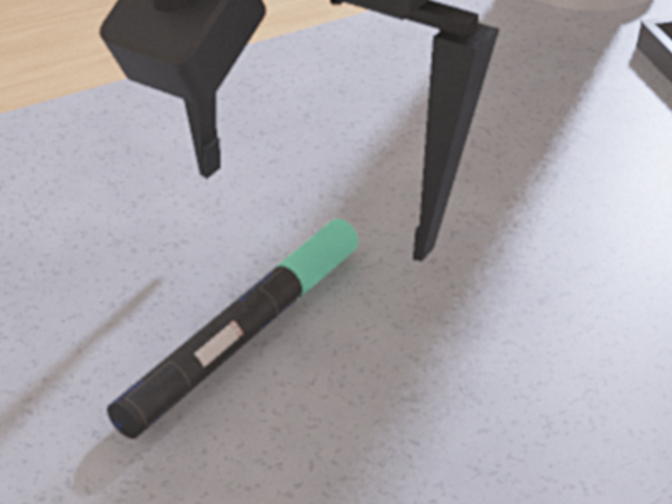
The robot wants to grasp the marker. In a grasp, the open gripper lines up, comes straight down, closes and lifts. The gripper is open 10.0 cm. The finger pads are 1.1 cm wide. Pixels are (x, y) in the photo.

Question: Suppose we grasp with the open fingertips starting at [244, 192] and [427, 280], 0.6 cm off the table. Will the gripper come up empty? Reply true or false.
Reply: false
